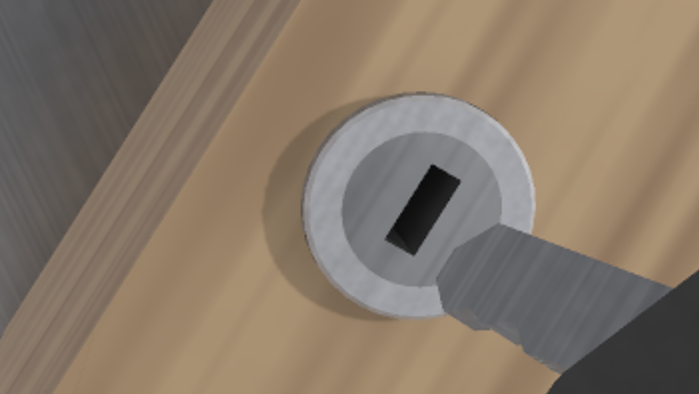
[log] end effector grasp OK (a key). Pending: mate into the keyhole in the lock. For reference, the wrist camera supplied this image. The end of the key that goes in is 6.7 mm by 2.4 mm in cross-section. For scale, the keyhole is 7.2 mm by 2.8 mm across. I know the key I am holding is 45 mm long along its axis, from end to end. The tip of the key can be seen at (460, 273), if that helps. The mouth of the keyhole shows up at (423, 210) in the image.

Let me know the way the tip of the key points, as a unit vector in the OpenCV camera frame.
[-0.58, -0.16, 0.80]

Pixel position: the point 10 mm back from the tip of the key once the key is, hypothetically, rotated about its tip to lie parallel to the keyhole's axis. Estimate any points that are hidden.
(496, 318)

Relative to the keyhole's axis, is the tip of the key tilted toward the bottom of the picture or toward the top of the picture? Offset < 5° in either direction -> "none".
none

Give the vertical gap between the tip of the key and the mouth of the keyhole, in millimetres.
41.5

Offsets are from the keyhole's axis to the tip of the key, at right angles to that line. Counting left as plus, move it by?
-4.7 mm

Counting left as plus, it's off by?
4.7 mm

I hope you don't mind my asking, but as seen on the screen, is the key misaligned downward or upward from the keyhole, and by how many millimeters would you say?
Upward, 5.5 mm

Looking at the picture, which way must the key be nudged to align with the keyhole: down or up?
Down

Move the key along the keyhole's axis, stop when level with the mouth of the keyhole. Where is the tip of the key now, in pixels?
(358, 146)

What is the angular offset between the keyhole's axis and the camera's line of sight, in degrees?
15.6

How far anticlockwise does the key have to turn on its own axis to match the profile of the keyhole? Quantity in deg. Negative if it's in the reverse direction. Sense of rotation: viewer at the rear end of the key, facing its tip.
3.9

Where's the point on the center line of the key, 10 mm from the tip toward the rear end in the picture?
(538, 308)

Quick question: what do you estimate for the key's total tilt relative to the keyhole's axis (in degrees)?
13.6
